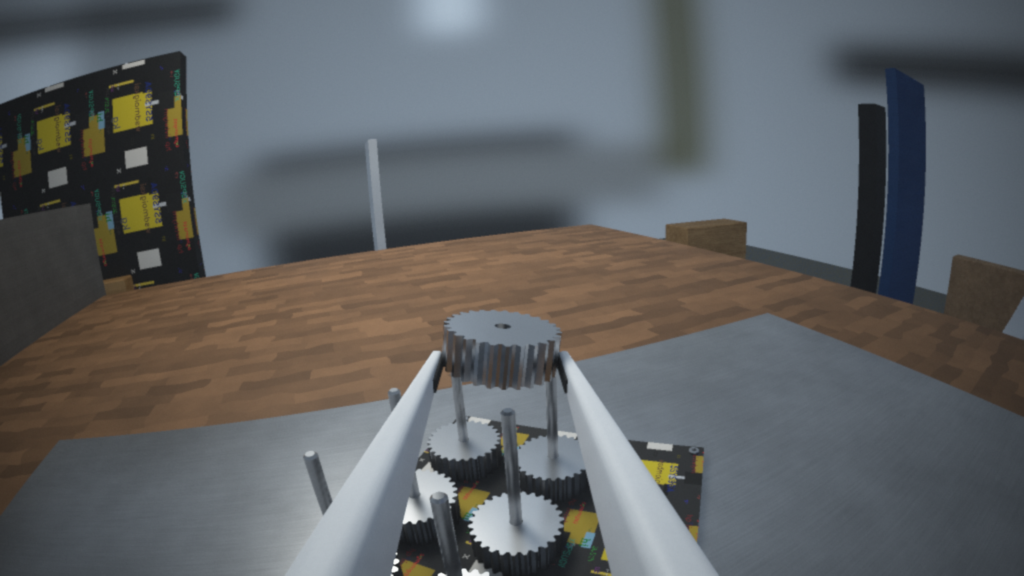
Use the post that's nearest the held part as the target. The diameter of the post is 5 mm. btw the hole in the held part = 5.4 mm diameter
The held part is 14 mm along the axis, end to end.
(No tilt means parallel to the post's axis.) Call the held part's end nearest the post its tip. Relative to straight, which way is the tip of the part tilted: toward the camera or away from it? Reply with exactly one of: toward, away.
toward

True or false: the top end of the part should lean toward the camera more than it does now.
True

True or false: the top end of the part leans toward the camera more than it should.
False

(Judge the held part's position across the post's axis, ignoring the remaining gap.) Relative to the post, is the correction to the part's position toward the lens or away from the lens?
Toward the lens

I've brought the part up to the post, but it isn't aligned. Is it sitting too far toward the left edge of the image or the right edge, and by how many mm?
The left edge, 1.7 mm

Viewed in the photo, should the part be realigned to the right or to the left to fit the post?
Right

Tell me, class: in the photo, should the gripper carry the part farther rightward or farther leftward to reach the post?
It should carry it farther rightward.

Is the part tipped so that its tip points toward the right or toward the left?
Its tip points toward the left.
